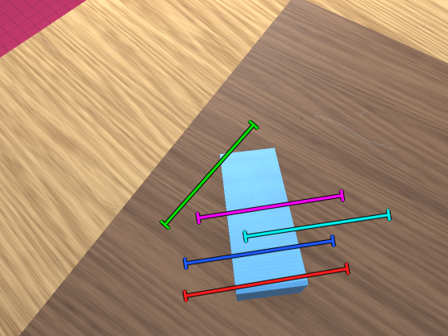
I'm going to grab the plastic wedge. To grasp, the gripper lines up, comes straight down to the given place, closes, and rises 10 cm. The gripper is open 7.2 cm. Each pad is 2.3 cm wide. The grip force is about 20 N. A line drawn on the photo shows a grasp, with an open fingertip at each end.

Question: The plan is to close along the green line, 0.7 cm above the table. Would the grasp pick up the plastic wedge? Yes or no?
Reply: No
